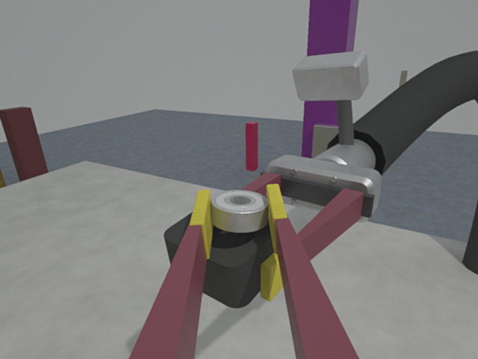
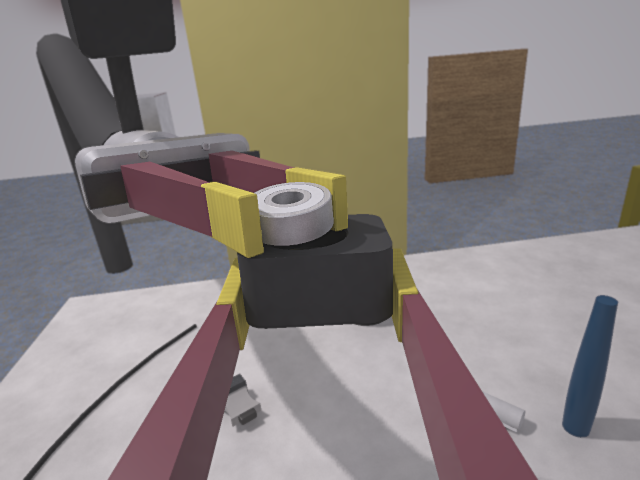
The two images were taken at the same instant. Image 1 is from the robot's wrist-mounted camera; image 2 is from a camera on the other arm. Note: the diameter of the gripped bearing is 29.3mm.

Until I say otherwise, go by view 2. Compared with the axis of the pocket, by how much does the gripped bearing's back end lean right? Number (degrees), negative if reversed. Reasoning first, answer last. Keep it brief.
Leading end at [291, 224]
10 mm back along its center line: [287, 198]
If it were straight, that would be at [289, 196]
The difference has a component of 1.2 px left
At about 2.96 px/mm, that's 1.2 / 2.96 = 0.4 mm
Its back end leans asin(0.4 / 10) = 2° that way, so its leading end points right
Final answer: -2
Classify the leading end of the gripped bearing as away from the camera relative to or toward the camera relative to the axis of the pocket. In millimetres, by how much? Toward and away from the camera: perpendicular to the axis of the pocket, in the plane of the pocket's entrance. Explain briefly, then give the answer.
View 2: leading end at [291, 224], pocket at [305, 234]
View 1: leading end at [239, 218], pocket at [228, 229]
Let g be the gap along the axis, d the offset away from view 2's camera, and s the offset to the right in view 2
s ≈ -4.5 mm
In view 2 it looks 3.8 mm out along the axis: 0.95 g + 0.31 d = 3.8
In view 1 it looks 4.6 mm out along the axis: 0.82 g - 0.45 d + 0.35 s = 4.6
Solving: g = 5.3 mm, d = -4.0 mm
Final answer: toward, 4.0 mm
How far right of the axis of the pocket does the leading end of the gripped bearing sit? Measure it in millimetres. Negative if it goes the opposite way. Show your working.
Leading end at [291, 224], pocket at [305, 234]
Gap along the axis ≈ 5.3 mm
Pushed straight in, it lands at [293, 239]
Its miss has a component of 12.5 px left
Scale that way ≈ 2.8 px/mm
Offset = 12.5 / 2.8 = 4.5 mm
Final answer: -4.5
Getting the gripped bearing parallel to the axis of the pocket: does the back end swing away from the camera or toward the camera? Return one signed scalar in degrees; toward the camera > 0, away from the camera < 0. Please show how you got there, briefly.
If it were straight, the gripped bearing would be seen about 73° from end-on
It's seen about 64° from end-on
Its back end leans 73 - 64 = 9° toward the camera, so its leading end points away from the camera
Final answer: -9
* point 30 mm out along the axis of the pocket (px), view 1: [222, 177]
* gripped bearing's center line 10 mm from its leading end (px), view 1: [239, 200]
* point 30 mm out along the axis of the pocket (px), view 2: [298, 150]
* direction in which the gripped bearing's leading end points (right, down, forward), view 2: [0.09, 0.87, 0.48]
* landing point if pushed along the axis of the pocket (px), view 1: [240, 227]
